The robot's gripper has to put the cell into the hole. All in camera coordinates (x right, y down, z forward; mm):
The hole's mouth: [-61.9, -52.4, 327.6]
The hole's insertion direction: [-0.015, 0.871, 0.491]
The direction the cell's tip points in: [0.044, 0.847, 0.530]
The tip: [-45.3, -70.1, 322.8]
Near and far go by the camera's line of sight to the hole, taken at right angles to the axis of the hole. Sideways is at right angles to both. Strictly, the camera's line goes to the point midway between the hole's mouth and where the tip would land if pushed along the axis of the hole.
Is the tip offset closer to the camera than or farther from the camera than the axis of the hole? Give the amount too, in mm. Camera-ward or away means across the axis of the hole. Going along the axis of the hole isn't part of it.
2 mm farther
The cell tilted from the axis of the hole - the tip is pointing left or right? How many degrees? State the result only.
3.8° right
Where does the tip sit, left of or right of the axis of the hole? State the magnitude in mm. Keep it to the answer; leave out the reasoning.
17 mm right
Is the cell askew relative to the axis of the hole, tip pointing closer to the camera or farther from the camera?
Farther
